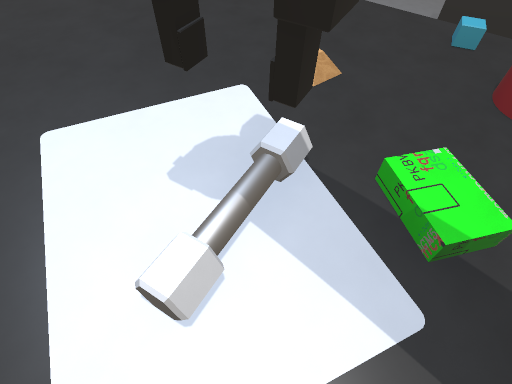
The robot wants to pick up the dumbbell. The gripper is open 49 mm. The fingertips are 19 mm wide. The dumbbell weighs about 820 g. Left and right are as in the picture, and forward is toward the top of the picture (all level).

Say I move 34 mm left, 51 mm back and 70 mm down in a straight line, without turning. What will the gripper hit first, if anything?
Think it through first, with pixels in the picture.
Path of the gripper's tip: (235, 77) to (179, 230)
Height above the table: 131 mm to 61 mm
Nothing is in the way.
Answer: Nothing
